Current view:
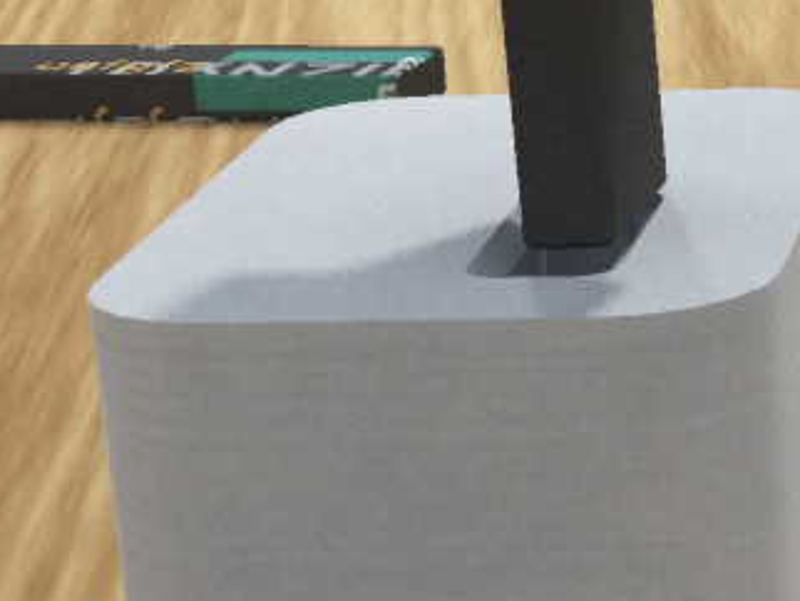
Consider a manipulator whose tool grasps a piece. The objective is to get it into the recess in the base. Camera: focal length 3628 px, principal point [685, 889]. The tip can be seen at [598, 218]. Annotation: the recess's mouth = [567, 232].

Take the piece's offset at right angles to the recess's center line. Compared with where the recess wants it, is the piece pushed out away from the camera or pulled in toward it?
Pushed out
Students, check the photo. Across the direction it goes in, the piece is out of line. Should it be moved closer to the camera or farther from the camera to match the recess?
Closer
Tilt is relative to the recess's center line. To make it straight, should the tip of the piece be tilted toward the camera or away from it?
The tip should be tilted 1.6° away from the camera.
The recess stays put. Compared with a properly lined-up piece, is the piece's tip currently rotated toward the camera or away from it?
The tip is rotated 1.6° toward the camera.
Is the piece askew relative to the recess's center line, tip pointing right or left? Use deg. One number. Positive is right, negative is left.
+1.2
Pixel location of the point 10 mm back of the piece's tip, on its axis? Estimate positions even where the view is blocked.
[586, 89]
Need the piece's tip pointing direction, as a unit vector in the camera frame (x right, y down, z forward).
[0.08, 0.92, 0.38]
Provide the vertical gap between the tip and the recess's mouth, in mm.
0.5
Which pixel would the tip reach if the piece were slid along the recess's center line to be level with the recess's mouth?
[598, 224]
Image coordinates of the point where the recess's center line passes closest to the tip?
[567, 226]
